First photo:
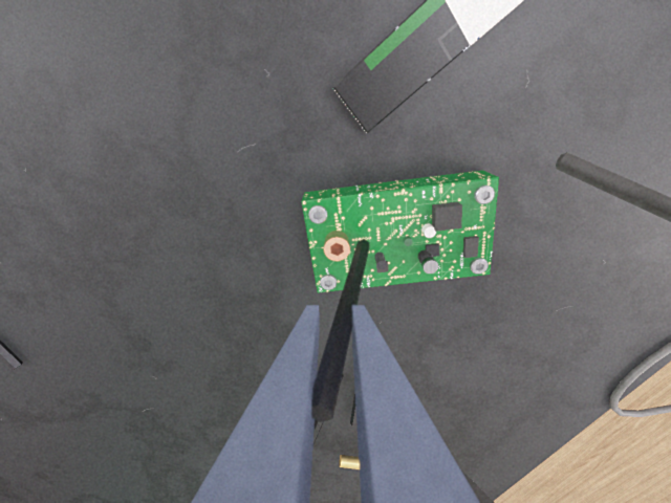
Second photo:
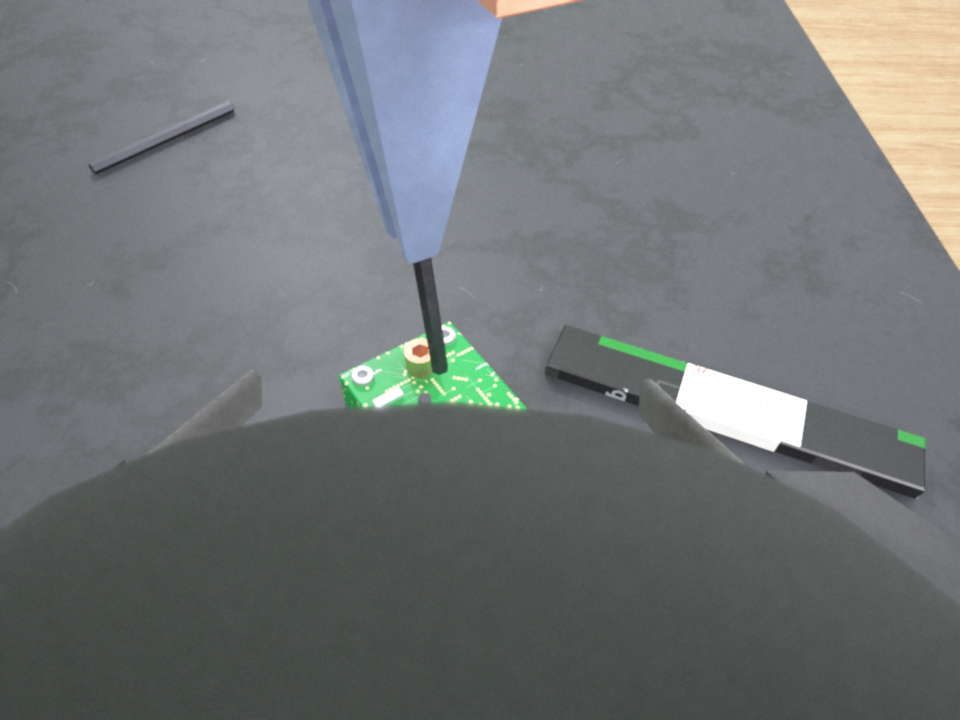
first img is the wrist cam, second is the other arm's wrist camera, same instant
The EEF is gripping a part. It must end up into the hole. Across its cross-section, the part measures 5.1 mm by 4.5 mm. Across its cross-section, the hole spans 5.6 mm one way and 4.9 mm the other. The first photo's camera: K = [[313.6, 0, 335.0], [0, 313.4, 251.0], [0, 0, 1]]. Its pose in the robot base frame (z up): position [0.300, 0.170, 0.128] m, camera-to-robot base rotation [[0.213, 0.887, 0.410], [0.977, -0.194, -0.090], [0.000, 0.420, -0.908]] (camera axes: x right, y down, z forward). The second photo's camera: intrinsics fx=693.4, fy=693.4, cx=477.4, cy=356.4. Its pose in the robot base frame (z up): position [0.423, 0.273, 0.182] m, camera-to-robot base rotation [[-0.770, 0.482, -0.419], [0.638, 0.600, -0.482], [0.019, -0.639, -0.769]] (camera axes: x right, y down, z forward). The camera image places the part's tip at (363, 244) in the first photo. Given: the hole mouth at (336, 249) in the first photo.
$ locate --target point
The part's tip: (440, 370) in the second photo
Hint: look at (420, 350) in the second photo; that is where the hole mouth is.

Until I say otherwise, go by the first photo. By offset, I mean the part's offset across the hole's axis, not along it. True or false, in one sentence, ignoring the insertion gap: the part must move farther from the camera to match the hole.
True, it must move farther from the camera.
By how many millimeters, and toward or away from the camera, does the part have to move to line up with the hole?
1.0 mm away from the camera.
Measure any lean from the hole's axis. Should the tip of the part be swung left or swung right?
It should be swung left.
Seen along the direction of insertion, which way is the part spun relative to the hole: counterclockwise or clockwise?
It's spun clockwise.
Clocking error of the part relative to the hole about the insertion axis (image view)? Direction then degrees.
CW 7 deg
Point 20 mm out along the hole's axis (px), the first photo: (337, 275)
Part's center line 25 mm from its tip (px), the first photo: (354, 279)
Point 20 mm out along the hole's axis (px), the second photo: (416, 304)
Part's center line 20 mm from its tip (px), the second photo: (431, 316)
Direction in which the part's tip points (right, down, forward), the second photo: [0.09, 0.75, 0.66]
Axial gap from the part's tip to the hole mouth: 0.0005 m
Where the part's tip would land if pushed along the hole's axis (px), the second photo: (440, 371)
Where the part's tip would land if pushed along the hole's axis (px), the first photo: (363, 244)
